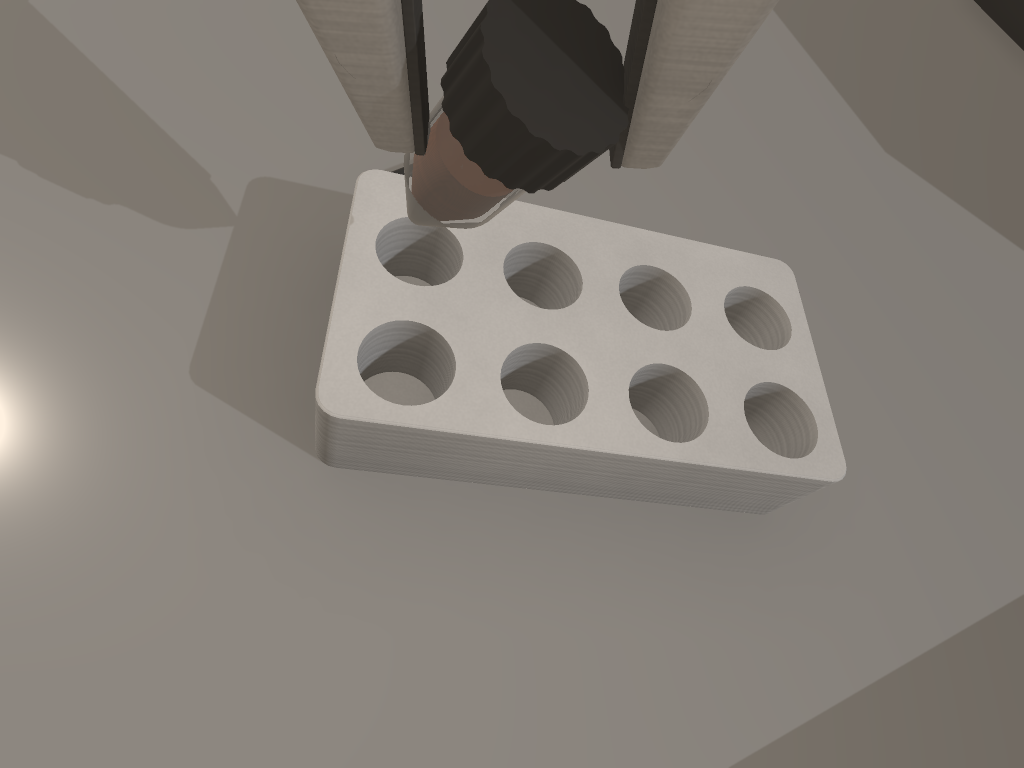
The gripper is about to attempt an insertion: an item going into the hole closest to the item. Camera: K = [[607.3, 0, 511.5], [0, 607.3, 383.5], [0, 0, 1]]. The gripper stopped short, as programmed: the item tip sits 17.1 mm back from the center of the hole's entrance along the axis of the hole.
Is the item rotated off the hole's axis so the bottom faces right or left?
left
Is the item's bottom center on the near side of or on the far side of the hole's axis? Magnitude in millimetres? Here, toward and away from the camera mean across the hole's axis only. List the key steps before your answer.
Bottom at (418, 214), hole at (420, 250)
Gap along the axis ≈ 17.1 mm
Pushed straight in, it lands at (409, 259)
Its miss has a component of 11.3 px to the near side
Scale that way ≈ 2.87 px/mm
Offset = 11.3 / 2.87 = 3.9 mm
Answer: 3.9 mm to the near side
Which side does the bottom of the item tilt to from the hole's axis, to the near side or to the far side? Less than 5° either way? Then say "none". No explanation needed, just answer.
far side
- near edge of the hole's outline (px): (412, 284)
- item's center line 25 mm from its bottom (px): (463, 167)
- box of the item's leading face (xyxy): [407, 202, 429, 225]
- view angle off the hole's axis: 41°
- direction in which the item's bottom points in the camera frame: [-0.51, 0.15, 0.85]
